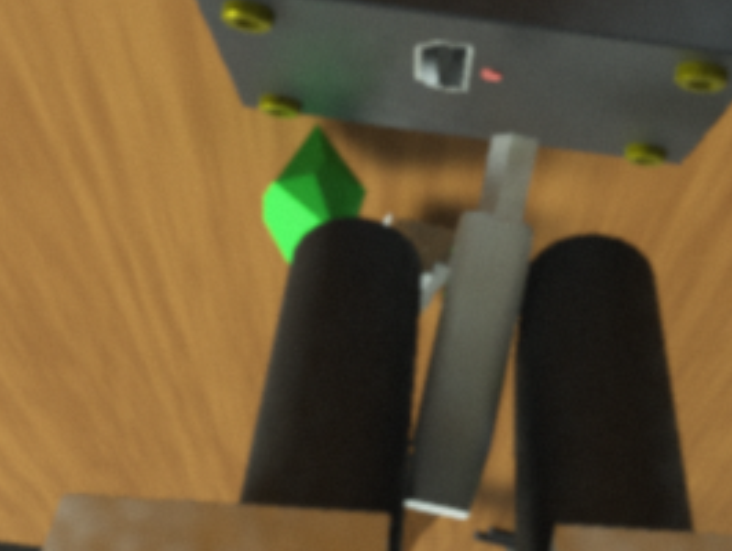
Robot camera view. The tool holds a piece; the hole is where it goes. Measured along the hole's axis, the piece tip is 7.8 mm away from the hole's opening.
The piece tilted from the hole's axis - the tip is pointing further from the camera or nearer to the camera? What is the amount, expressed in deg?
3.1° further
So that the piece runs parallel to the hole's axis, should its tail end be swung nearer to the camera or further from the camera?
Further
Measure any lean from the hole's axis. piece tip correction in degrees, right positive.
-4.8
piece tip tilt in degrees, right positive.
4.8
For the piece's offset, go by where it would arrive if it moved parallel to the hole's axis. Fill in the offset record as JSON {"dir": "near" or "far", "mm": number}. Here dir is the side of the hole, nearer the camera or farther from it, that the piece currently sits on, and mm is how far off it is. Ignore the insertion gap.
{"dir": "far", "mm": 2.1}
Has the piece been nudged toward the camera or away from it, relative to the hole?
Away from it
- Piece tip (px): (511, 153)
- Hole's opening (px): (442, 66)
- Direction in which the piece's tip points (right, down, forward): [0.20, -0.94, 0.28]
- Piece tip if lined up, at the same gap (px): (432, 138)
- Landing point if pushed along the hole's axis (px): (520, 82)
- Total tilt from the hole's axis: 5.7°
